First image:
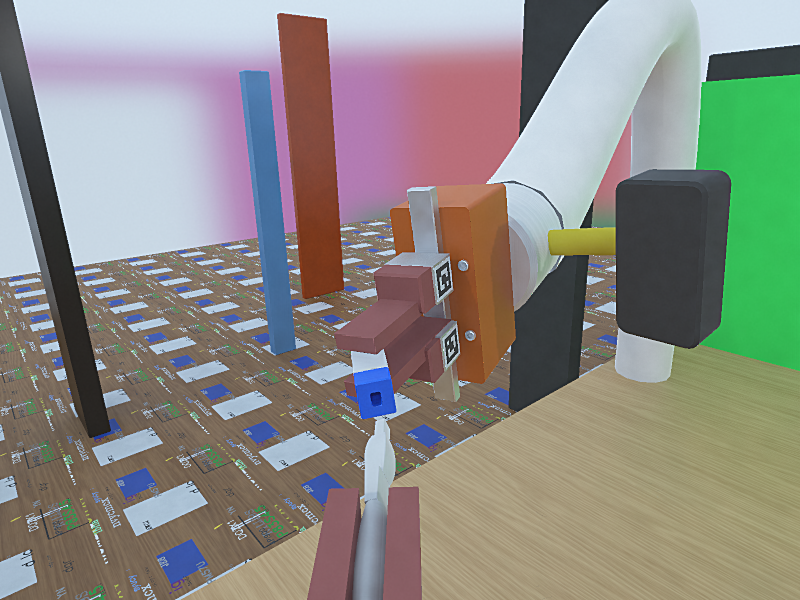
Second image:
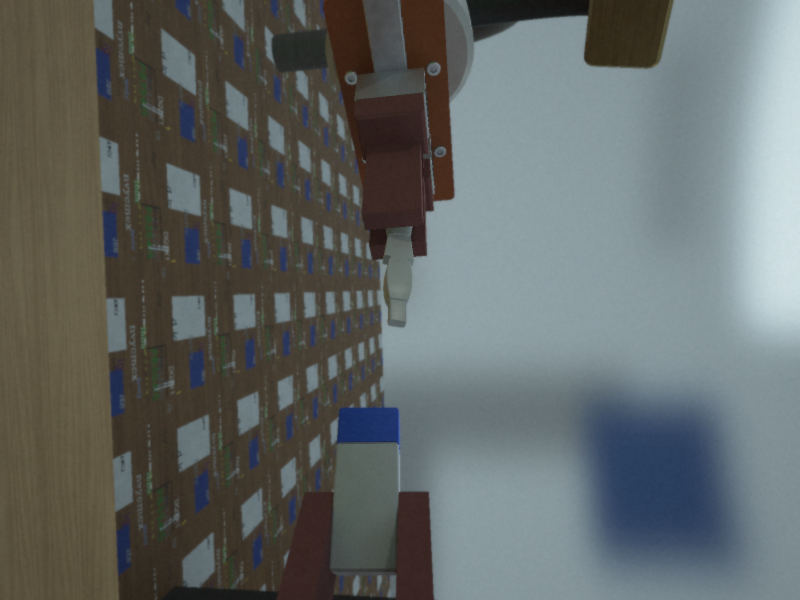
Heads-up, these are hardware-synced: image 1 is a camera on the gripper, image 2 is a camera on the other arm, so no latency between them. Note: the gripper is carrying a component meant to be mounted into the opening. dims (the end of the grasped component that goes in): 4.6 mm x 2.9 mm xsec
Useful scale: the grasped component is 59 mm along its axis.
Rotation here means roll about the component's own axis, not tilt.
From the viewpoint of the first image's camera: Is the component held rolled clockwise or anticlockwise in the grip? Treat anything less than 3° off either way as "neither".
anticlockwise
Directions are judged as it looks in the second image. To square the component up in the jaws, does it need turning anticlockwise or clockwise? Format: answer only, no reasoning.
anticlockwise
